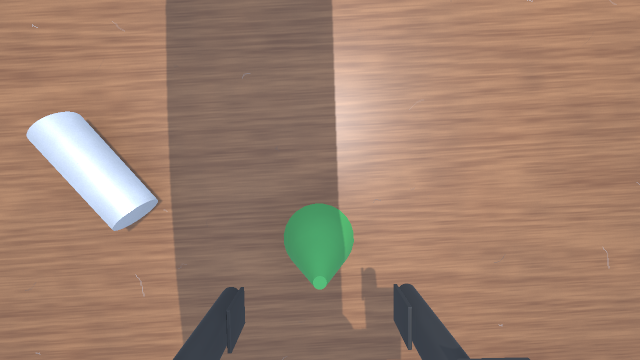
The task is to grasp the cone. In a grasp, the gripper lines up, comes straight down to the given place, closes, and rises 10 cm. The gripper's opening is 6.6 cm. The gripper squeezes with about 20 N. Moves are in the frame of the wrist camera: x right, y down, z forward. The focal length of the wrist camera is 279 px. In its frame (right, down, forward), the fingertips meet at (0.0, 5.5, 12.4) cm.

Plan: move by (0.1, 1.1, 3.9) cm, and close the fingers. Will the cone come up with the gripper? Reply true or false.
false
